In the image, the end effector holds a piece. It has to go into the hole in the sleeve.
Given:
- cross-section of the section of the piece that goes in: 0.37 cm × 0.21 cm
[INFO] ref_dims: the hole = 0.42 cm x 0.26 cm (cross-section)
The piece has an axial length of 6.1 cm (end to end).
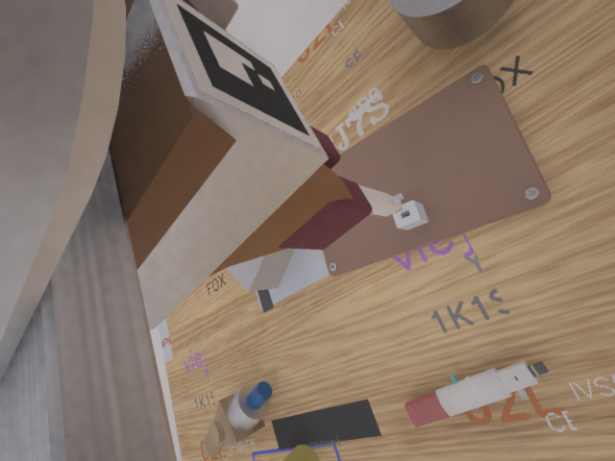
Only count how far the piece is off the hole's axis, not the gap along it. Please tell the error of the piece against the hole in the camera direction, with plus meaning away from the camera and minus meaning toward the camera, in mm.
-3 mm
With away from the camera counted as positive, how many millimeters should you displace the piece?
3 mm
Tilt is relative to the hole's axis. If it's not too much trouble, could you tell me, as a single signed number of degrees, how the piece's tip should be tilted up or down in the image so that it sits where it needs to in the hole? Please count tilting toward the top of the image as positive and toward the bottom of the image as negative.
-2°
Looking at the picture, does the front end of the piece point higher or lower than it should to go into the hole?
higher
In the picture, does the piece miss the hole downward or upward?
It misses upward in the picture.
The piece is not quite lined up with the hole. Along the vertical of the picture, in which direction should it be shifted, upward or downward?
Downward
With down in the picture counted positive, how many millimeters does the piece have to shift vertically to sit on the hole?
1 mm
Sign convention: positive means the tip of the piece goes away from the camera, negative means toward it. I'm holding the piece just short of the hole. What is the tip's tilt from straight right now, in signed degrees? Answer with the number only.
-2
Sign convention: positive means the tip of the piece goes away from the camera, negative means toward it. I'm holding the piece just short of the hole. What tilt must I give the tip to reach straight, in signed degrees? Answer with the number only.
2
